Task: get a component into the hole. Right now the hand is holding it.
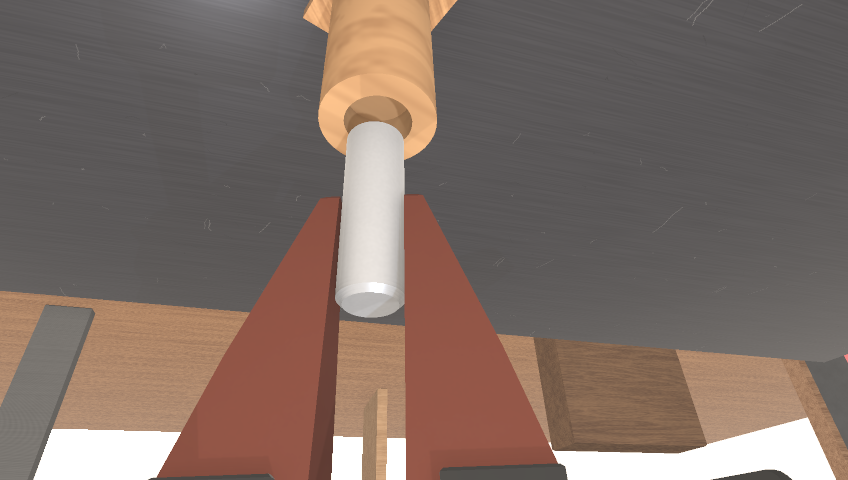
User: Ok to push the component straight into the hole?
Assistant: No. Move the component 4 mm towards the camera. Then guide it straight in.

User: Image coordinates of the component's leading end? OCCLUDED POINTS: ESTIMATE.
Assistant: [375, 139]

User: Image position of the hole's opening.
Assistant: [378, 123]

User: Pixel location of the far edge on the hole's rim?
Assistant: [377, 147]

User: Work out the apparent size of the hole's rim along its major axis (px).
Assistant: 68 px

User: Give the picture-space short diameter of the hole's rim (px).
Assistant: 51 px

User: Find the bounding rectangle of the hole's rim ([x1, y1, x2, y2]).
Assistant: [344, 95, 412, 147]

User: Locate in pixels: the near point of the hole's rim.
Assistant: [379, 95]

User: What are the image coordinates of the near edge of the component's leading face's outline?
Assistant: [376, 121]

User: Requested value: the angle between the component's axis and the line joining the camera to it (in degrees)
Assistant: 44°

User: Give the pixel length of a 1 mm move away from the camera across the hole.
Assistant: 3.2

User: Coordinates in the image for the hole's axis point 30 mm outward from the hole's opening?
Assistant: [375, 227]

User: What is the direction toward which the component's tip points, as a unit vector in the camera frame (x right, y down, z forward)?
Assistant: [-0.03, -0.84, 0.55]

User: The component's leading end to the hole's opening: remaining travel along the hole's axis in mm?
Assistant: 1 mm

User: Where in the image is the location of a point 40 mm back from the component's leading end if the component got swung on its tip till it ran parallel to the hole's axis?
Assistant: [371, 285]

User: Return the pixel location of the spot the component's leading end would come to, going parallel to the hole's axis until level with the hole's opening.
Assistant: [375, 136]
